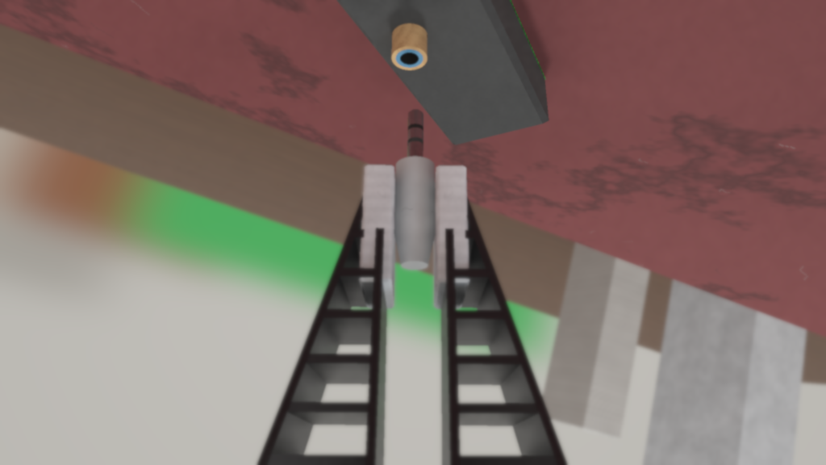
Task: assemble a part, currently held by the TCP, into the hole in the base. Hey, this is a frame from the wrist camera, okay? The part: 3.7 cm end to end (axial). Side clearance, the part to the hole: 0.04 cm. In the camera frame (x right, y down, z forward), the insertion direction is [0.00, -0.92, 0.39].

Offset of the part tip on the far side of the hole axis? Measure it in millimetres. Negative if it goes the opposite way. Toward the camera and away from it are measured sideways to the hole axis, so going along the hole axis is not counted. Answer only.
5.1
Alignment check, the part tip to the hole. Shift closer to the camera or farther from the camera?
closer
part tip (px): (415, 112)
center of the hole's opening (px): (409, 58)
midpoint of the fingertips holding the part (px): (415, 186)
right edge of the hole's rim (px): (418, 58)
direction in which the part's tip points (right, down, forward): [0.00, -0.92, 0.39]
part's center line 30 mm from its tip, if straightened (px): (414, 233)
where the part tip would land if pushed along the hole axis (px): (416, 73)
